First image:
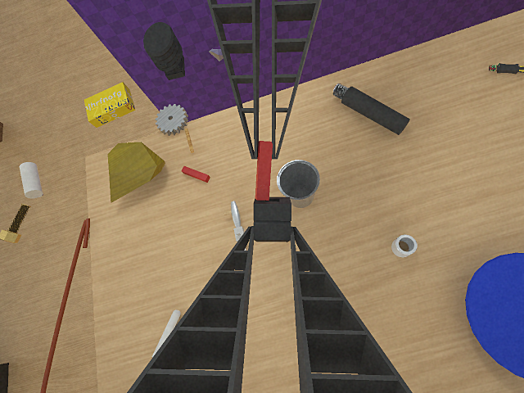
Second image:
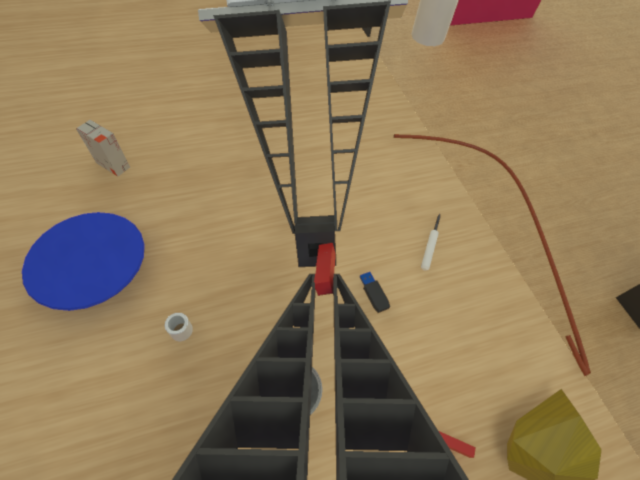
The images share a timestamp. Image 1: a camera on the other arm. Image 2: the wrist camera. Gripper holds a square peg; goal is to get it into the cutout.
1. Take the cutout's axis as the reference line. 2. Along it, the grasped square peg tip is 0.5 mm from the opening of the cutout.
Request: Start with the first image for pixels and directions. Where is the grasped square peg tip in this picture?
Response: (261, 199)
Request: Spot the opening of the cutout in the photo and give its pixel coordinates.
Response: (272, 200)
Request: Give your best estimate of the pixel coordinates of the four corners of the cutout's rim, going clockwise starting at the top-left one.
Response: (265, 198), (279, 198), (279, 201), (265, 201)
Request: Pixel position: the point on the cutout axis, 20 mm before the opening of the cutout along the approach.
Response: (272, 168)
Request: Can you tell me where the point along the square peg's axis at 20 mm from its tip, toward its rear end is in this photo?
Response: (263, 167)
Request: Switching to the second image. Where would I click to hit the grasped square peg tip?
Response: (327, 249)
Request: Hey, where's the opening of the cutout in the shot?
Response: (316, 249)
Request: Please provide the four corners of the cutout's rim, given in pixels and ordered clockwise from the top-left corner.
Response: (307, 243), (323, 242), (324, 256), (309, 256)
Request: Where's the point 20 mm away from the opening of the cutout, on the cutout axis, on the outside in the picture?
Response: (315, 268)
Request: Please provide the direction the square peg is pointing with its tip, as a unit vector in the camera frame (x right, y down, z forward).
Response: [0.07, -0.52, 0.85]
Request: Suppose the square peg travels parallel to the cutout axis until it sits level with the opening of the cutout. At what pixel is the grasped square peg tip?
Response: (327, 249)
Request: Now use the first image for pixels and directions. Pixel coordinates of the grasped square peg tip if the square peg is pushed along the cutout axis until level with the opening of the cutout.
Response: (261, 200)
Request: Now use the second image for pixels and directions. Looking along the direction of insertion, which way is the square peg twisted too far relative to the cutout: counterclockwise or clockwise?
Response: counterclockwise
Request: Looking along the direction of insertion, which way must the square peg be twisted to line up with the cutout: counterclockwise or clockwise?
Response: clockwise
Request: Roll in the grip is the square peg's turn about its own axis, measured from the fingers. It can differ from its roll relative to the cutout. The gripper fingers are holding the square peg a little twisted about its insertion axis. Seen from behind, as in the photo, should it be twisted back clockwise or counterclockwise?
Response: Clockwise
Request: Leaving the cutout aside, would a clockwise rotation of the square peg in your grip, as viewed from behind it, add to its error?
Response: No
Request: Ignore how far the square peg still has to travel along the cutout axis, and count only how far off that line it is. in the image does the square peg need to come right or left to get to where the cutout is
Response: left
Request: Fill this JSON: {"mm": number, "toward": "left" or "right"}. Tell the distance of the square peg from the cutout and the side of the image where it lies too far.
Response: {"mm": 7, "toward": "right"}
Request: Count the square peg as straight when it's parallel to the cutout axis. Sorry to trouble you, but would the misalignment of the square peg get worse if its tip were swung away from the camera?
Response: No
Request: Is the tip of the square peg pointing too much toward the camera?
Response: Yes
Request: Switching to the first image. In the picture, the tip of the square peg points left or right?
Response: left
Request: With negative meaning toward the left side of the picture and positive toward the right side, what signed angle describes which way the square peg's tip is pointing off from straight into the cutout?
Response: -3°
